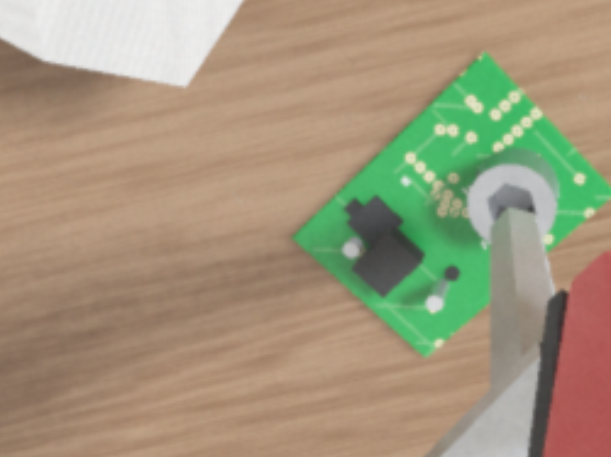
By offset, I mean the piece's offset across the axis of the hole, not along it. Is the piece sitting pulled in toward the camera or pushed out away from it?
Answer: Pulled in toward the camera, 2.6 mm.

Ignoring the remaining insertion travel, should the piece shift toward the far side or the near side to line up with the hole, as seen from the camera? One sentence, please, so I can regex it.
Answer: It should shift toward the far side.

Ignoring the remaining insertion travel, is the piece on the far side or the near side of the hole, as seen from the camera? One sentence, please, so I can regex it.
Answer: It is on the near side.

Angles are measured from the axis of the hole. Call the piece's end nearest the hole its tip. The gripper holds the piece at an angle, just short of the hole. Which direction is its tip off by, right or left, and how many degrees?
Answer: Left, 4 degrees

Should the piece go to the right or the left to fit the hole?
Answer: It should go to the left.

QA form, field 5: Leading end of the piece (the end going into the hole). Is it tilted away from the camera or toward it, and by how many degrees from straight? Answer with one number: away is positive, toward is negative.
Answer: 9°

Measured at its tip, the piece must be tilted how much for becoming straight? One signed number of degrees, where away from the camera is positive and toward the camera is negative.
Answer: -9°

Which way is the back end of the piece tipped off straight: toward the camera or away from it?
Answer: The back end is tipped toward the camera.
